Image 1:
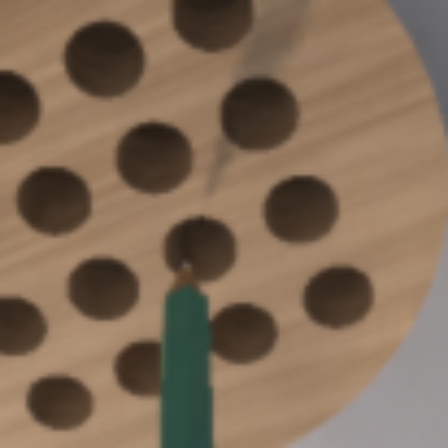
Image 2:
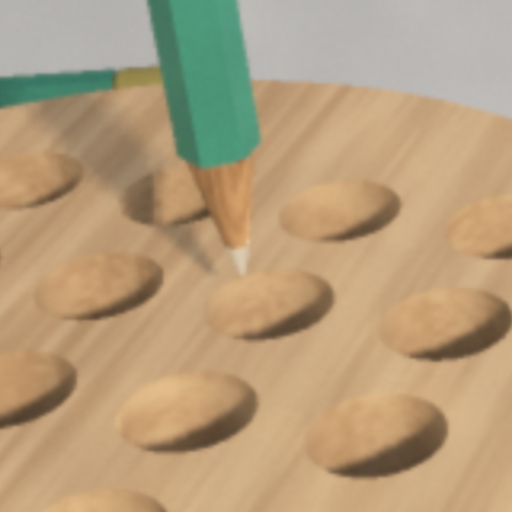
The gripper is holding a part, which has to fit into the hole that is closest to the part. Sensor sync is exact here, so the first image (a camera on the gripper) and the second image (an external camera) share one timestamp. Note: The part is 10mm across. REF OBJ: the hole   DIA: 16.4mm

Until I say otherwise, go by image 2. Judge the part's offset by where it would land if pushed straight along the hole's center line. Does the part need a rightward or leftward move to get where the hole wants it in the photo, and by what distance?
Rightward, 2.6 mm
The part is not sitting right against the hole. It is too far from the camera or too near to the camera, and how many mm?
Too near to the camera, by 1.9 mm.
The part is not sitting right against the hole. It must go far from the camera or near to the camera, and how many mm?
Far from the camera, by 1.9 mm.
